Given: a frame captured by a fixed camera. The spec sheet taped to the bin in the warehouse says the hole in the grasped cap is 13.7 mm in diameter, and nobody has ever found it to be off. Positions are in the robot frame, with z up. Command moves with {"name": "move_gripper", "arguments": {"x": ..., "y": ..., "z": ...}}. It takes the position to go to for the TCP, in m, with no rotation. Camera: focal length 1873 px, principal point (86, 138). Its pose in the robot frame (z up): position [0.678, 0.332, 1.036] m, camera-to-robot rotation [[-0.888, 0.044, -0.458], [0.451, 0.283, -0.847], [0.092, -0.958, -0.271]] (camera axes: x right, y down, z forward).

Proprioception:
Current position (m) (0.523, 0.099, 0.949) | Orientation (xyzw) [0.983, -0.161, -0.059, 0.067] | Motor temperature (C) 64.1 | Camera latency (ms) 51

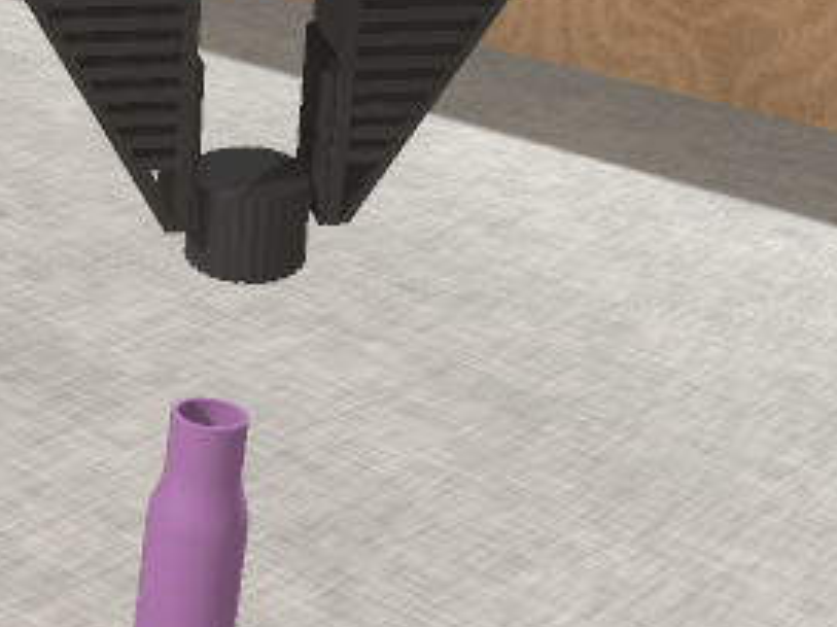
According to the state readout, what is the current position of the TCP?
(0.523, 0.099, 0.949)

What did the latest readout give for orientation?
[0.983, -0.161, -0.059, 0.067]
